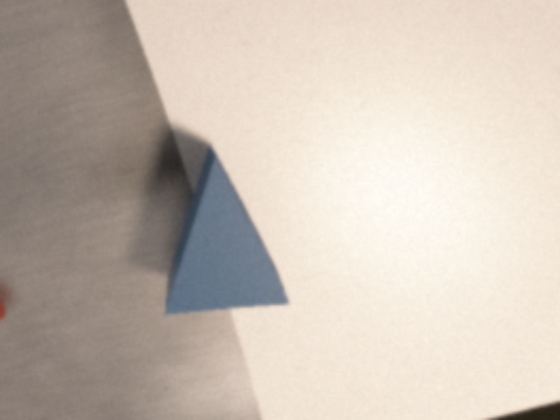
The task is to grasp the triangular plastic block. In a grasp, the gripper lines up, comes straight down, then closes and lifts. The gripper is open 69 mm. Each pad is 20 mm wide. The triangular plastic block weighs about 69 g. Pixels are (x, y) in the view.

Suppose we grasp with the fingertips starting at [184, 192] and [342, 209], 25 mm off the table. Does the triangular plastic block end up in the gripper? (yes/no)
yes
